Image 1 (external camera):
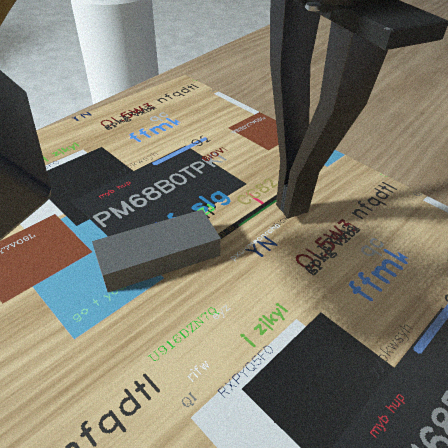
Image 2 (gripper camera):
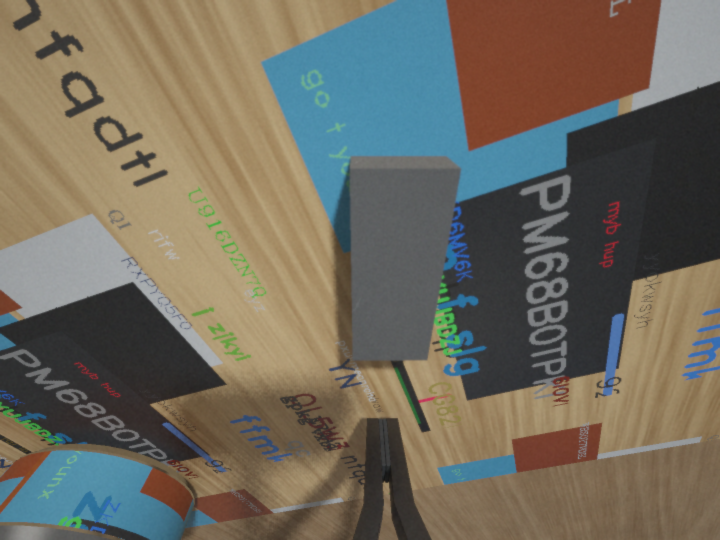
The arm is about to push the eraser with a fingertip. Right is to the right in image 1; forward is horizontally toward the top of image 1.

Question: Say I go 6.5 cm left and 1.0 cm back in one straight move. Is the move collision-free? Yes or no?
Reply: No
